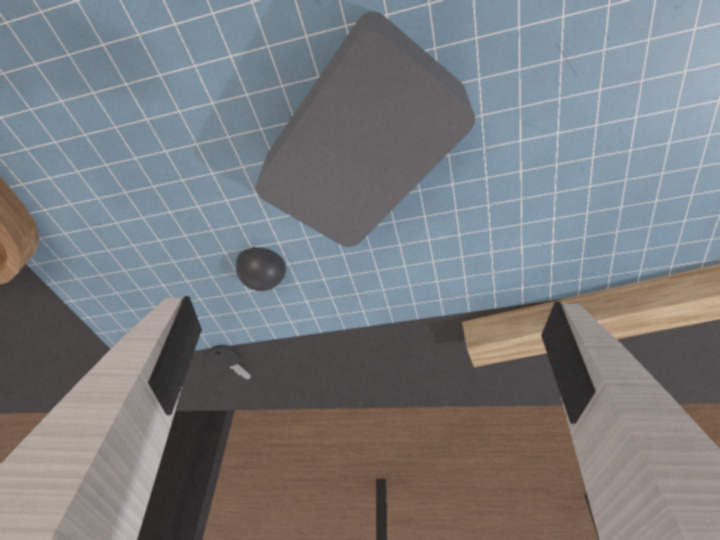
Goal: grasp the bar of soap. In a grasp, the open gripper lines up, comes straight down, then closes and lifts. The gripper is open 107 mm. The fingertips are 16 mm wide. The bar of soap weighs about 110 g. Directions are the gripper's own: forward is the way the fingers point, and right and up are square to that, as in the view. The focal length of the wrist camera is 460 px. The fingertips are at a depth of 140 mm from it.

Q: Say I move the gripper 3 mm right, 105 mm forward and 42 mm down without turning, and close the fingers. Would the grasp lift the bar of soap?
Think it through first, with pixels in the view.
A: Open fingertips: (278, 218) and (477, 220)
Their height above the table: 6 mm
Way in: clear.
The fingers overlap it by 20 mm from their tips.
They only catch its edge, so the first finger pushes it aside.
Answer: No

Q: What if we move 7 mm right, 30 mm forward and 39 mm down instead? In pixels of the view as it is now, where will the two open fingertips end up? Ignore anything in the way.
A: (256, 321) and (517, 325)

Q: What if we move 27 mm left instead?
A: (111, 311) and (458, 316)
